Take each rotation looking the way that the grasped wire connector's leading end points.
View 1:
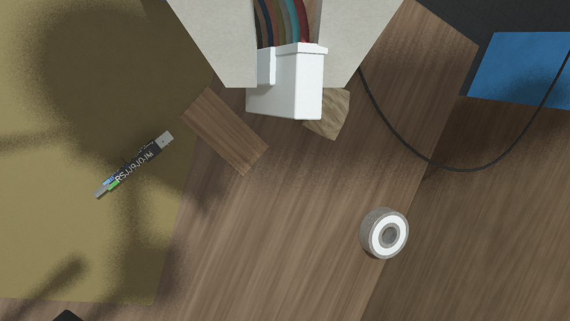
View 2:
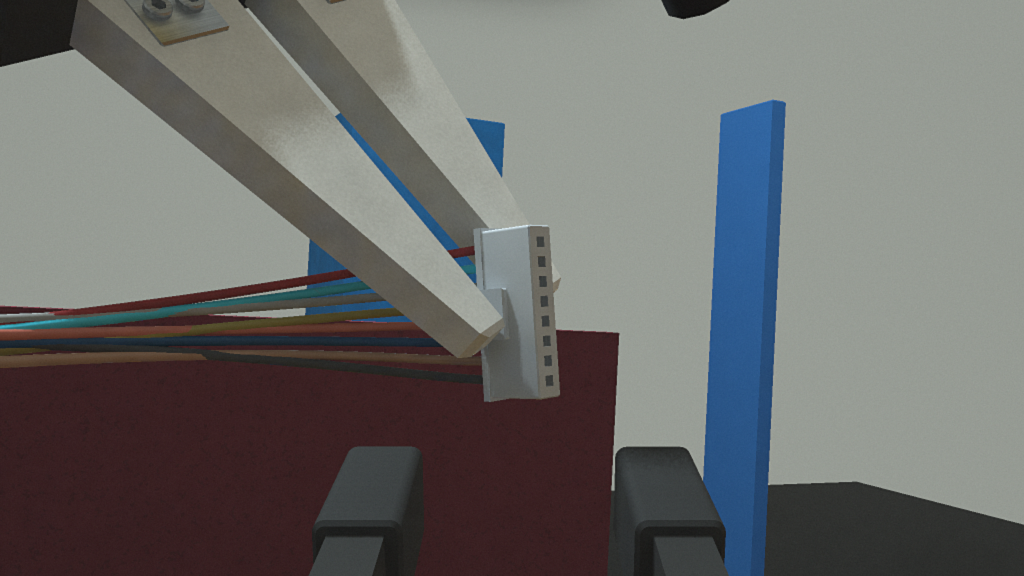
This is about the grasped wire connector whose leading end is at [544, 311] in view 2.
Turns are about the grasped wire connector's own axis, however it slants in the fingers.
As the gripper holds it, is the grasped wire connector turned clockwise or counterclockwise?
Counterclockwise

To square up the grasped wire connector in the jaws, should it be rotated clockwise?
Yes
